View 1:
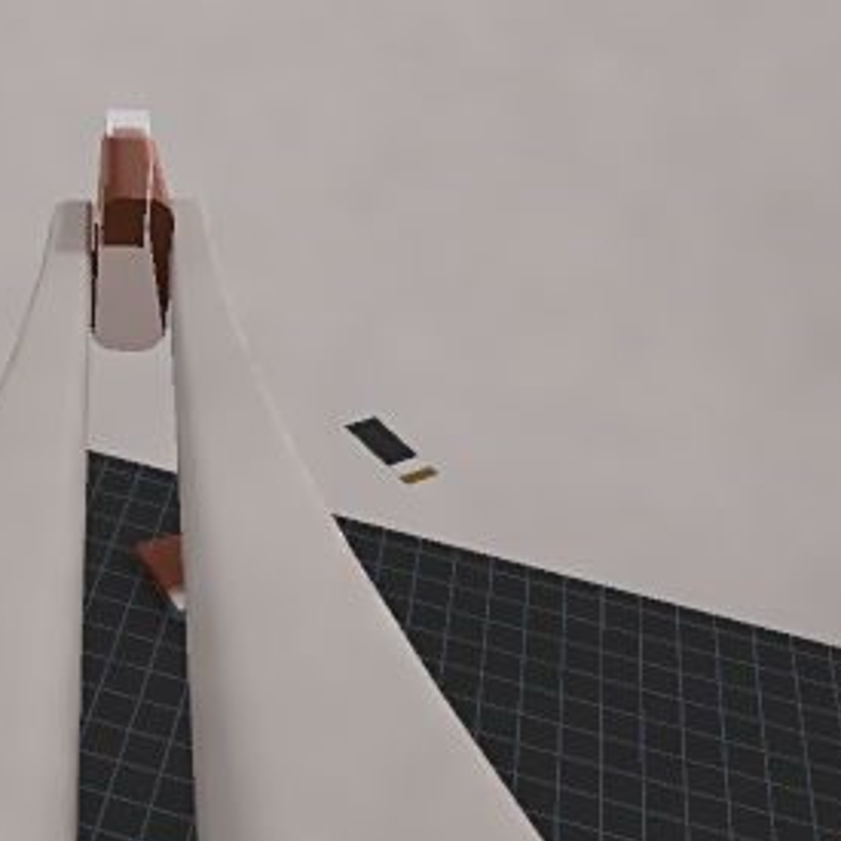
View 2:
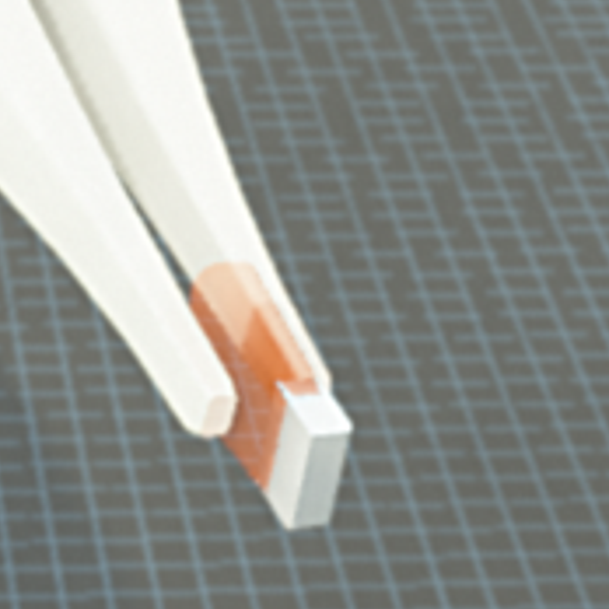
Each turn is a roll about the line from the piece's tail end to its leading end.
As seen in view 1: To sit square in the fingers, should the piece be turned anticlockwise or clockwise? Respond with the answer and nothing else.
anticlockwise
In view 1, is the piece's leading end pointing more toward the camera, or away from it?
away
